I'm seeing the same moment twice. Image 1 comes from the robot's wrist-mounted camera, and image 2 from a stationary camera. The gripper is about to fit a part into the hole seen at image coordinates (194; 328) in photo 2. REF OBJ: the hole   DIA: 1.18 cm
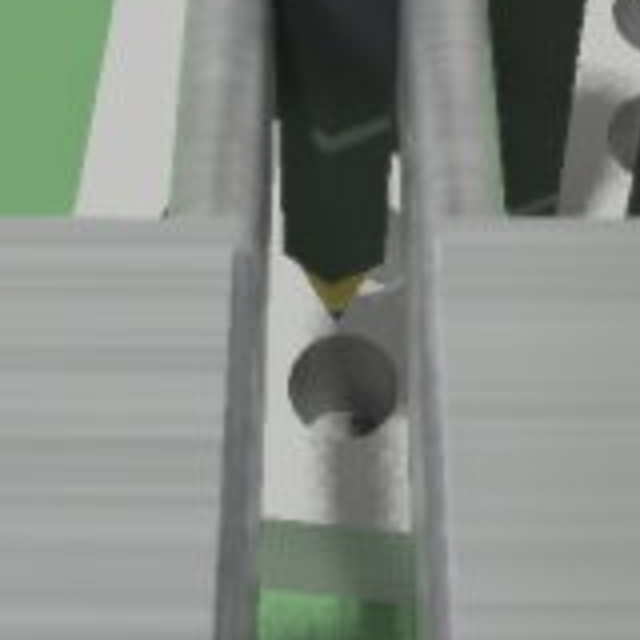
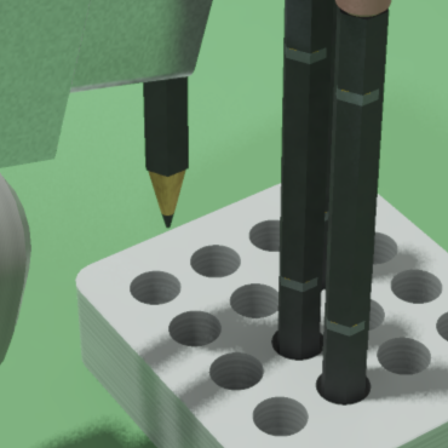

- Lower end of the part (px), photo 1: (336, 315)
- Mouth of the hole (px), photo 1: (343, 385)
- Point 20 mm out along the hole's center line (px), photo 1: (341, 306)
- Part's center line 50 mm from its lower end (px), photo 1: (336, 35)
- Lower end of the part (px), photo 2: (168, 226)
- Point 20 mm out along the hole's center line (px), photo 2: (193, 259)
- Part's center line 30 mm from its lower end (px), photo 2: (165, 110)
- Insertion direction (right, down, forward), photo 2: [0.02, 0.76, 0.65]
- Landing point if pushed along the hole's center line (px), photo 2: (171, 340)
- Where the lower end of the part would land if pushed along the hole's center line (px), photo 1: (340, 444)
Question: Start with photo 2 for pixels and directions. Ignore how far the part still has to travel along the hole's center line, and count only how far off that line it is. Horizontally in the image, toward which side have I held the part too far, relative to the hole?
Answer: The left.
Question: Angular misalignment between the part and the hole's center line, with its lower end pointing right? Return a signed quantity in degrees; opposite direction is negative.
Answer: -0.5
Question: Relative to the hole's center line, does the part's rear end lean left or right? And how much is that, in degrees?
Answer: Right, 0.5°
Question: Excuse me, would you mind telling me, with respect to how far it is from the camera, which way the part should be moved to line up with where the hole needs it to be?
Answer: Farther from the camera
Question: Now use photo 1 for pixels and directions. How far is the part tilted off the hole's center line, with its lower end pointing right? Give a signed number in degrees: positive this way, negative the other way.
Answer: -0.8
